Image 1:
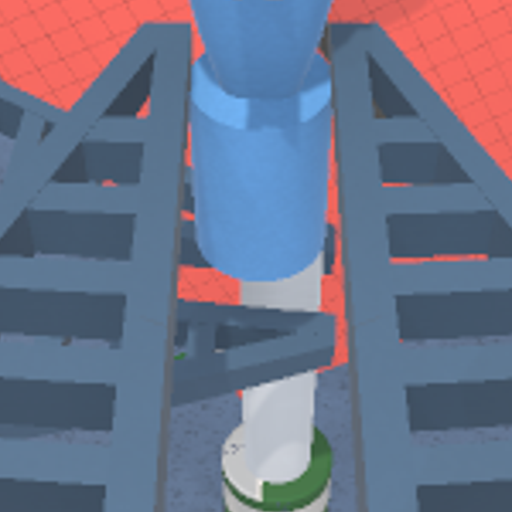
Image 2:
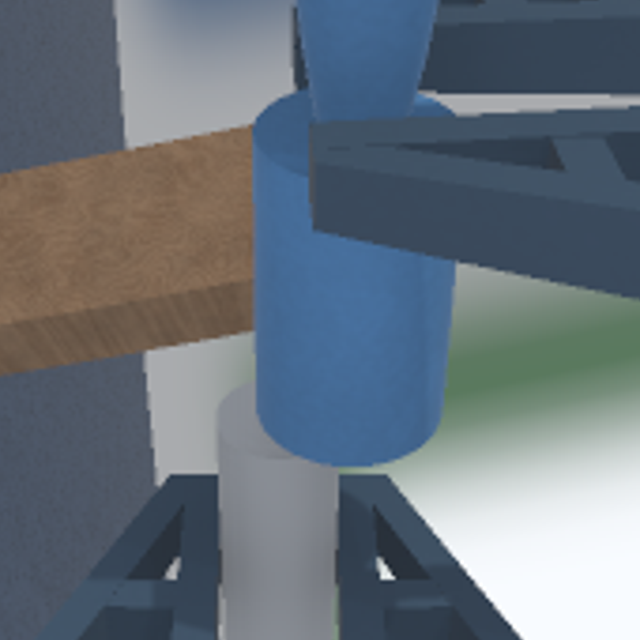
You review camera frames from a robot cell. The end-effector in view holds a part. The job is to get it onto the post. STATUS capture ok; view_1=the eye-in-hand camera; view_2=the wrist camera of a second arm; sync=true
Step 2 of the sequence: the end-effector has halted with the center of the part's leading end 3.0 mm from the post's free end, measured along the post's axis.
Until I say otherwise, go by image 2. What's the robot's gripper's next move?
Shift the part 5.6 mm left and 2.1 mm away from the camera. Then slide it straight on.
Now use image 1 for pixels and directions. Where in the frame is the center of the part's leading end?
(260, 234)
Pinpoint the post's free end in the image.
(281, 216)
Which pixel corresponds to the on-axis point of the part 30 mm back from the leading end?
(260, 39)
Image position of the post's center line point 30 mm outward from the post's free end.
(285, 27)
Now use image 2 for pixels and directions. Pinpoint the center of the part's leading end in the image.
(349, 406)
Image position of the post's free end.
(278, 416)
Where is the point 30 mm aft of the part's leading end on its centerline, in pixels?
(362, 56)
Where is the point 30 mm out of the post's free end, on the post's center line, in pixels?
(278, 82)
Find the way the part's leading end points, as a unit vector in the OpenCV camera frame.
[0.00, 0.89, 0.46]
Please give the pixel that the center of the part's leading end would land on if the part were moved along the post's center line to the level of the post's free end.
(348, 435)
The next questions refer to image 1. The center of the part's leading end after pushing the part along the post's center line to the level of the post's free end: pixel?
(260, 250)
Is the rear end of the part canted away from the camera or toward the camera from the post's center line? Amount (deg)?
0°
